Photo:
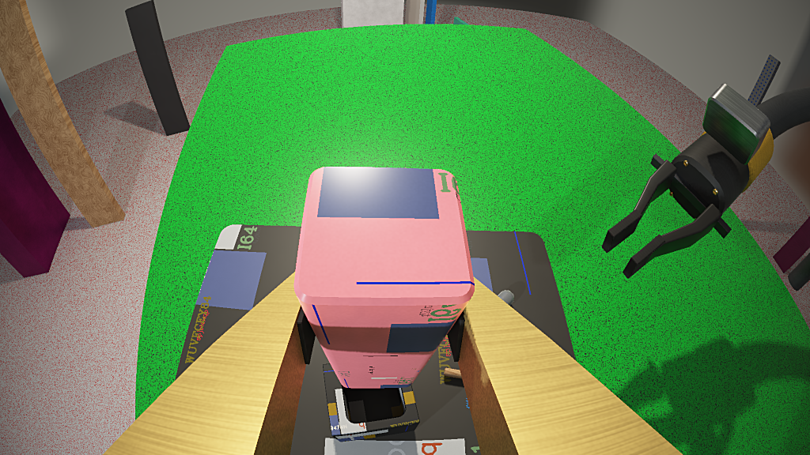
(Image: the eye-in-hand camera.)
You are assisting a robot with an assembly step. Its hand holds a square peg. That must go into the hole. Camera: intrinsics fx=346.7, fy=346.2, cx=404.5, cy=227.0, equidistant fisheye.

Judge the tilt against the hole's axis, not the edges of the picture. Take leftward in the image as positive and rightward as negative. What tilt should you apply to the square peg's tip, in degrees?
-2°
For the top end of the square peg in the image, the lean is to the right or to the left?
right
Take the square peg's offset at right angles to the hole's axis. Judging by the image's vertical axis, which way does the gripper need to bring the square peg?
Down
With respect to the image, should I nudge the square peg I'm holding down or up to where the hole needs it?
down
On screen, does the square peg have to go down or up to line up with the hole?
Down
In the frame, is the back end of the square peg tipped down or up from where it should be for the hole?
down
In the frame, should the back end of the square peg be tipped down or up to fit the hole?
up
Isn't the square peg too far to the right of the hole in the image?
Yes
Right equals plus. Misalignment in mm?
4.1 mm
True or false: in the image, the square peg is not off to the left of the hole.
True
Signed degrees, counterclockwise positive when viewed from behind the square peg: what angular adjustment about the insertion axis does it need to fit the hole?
+8
